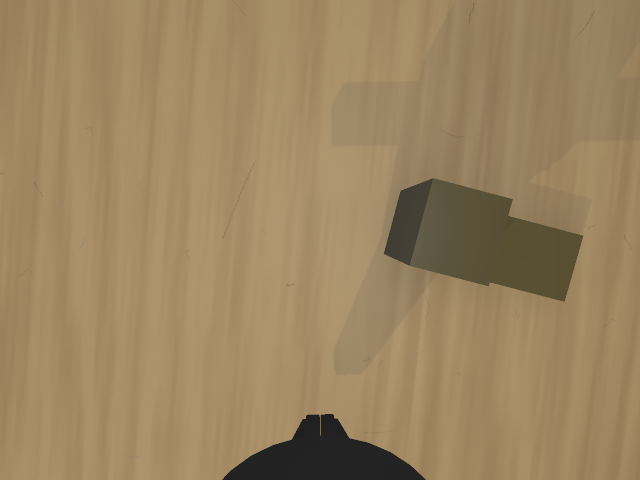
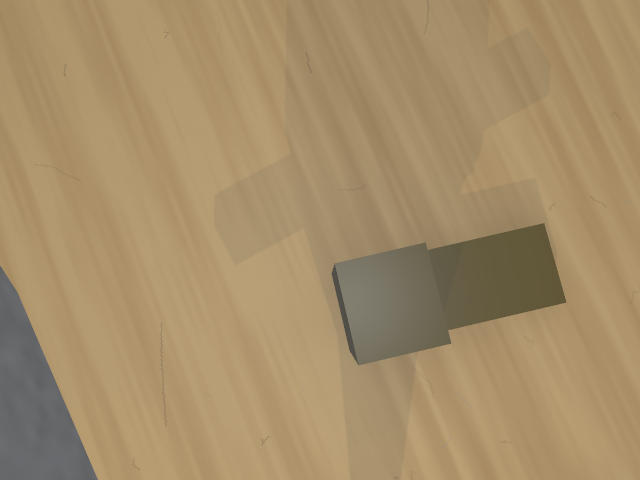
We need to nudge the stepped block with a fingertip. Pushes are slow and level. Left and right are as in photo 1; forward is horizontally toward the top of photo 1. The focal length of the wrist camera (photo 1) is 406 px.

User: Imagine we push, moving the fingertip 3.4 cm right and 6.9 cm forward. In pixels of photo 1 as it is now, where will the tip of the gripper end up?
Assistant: (409, 249)

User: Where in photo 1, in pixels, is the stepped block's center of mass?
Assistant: (459, 237)

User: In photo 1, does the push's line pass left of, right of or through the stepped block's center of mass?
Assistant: Left of it

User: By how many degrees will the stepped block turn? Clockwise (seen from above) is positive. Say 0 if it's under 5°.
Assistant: 8

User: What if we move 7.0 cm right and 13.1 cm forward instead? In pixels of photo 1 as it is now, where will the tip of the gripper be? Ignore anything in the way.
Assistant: (504, 85)

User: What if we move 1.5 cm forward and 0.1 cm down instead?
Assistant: (320, 389)

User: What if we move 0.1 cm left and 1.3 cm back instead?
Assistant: (318, 460)
